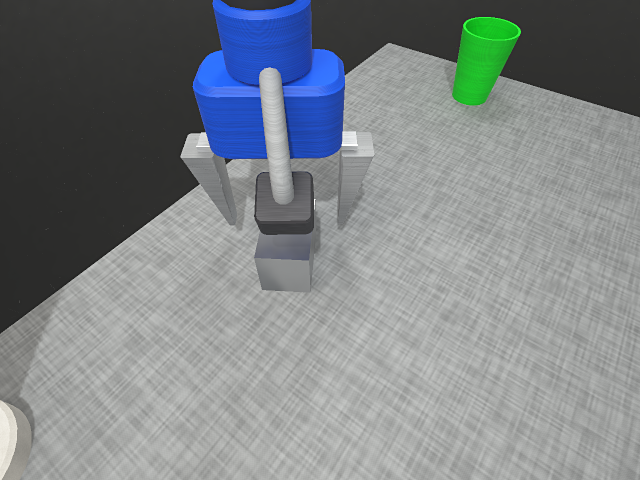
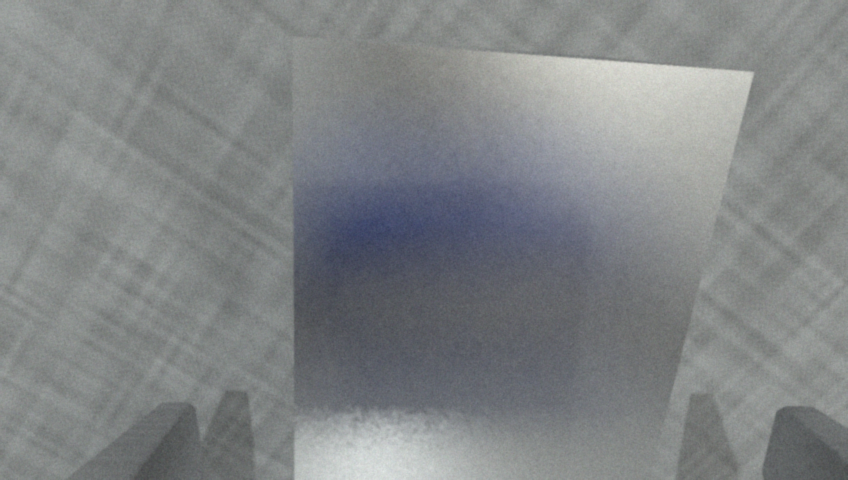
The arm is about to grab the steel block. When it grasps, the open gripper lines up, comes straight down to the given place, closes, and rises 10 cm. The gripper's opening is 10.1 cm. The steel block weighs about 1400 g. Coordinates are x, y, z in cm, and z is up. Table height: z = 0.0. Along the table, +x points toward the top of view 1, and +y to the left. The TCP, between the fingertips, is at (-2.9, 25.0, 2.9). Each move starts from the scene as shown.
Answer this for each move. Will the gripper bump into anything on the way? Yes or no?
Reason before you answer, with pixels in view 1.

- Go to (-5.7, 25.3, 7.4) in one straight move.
Path of the gripper's tip: (286, 219) to (277, 208)
Height above the table: 2.9 cm to 7.4 cm
Nothing is in the way.
Answer: No

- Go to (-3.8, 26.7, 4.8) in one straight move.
Path of the gripper's tip: (286, 219) to (267, 213)
Height above the table: 2.9 cm to 4.8 cm
Nothing is in the way.
Answer: No

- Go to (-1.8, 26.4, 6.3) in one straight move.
Path of the gripper's tip: (286, 219) to (270, 187)
Height above the table: 2.9 cm to 6.3 cm
Nothing is in the way.
Answer: No
